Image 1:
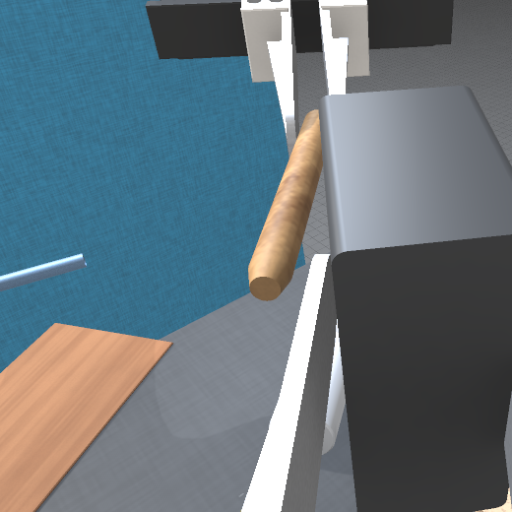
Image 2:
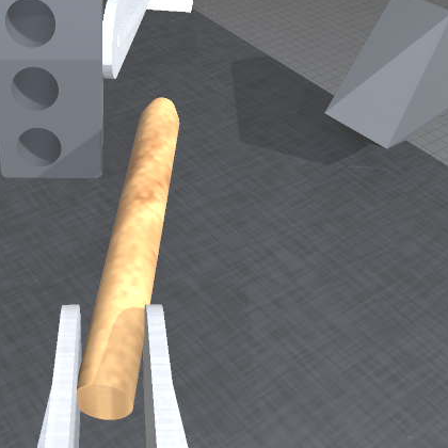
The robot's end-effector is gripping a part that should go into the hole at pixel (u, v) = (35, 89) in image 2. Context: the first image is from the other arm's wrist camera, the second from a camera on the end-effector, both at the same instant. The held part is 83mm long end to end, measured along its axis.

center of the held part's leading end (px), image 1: x=265, y=288
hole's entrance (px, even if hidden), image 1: x=411, y=259
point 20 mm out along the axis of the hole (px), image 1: x=398, y=202
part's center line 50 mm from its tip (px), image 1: x=303, y=172
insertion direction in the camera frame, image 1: [0.16, 0.60, -0.79]
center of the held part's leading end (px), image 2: x=162, y=109
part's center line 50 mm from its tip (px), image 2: x=132, y=254
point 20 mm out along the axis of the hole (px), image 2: x=26, y=131
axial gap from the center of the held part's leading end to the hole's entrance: 0.001 m
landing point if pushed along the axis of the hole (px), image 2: x=161, y=107
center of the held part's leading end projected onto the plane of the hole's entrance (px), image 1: x=264, y=291
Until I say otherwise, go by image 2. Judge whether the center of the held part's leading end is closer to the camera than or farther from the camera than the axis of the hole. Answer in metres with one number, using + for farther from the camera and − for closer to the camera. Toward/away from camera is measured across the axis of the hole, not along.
+0.004
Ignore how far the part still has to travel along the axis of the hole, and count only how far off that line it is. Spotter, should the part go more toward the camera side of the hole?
Yes
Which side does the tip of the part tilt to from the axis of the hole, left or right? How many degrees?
right, 9°
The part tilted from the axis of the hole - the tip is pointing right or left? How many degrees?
right, 9°
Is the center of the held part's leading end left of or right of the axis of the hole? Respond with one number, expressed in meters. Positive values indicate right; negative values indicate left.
+0.030
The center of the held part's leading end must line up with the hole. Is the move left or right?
left
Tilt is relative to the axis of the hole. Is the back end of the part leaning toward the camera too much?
No
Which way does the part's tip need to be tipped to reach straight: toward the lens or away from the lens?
Away from the lens, by 5°.
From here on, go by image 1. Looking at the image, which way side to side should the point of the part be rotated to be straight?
Right
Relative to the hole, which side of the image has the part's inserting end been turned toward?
Left
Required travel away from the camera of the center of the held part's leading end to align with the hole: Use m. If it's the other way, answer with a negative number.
-0.005
